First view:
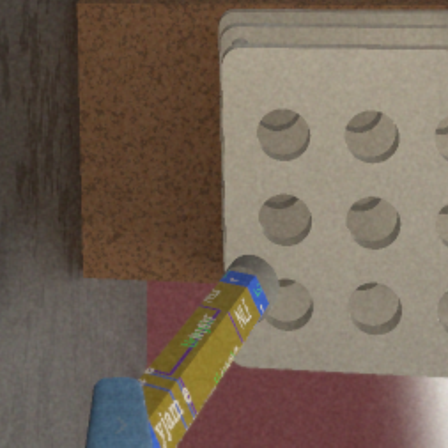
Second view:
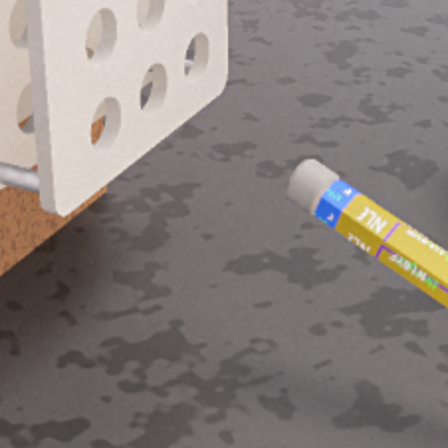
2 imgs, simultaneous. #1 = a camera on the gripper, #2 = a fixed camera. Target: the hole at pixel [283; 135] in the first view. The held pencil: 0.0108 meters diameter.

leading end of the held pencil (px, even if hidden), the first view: (254, 280)
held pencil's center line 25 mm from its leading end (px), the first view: (216, 333)
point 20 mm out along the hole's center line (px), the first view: (291, 168)
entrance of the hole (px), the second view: (106, 124)
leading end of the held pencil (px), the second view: (297, 176)
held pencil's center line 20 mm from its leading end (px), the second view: (367, 224)
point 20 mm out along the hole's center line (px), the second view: (182, 142)
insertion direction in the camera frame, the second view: [-0.89, -0.23, 0.40]
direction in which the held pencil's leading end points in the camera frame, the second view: [-0.78, -0.55, 0.30]
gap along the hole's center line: 4.2 cm
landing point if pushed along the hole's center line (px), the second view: (140, 138)
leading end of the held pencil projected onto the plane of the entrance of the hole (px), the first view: (244, 191)
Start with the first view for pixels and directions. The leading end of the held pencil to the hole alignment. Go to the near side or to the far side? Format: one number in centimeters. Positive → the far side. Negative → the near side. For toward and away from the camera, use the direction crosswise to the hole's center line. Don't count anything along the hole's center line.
-1.3
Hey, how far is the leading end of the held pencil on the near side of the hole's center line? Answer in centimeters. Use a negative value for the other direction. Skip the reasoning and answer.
-1.3
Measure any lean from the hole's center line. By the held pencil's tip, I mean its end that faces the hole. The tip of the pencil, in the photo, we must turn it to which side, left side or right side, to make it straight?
left
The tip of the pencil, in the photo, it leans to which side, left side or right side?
right
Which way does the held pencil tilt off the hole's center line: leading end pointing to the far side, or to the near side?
far side
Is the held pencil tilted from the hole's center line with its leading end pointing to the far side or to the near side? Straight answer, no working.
far side
